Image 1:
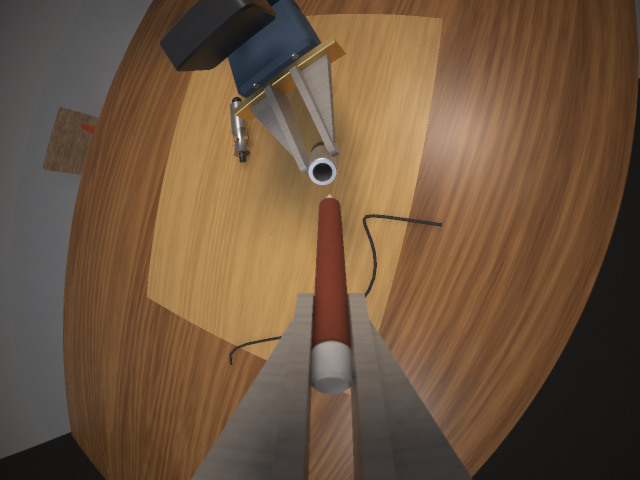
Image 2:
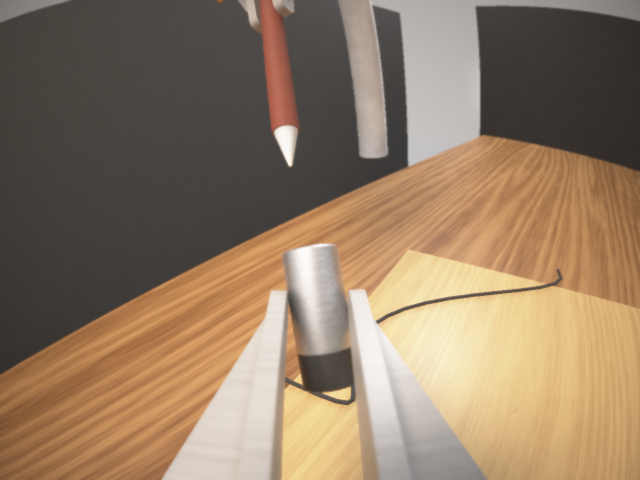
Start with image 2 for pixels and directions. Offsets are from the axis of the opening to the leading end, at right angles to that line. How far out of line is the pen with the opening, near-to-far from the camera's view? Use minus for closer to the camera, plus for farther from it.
+3.5 mm

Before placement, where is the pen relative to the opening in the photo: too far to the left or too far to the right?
It's too far to the left.

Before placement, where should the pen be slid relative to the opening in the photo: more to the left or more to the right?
It should be slid more to the right.
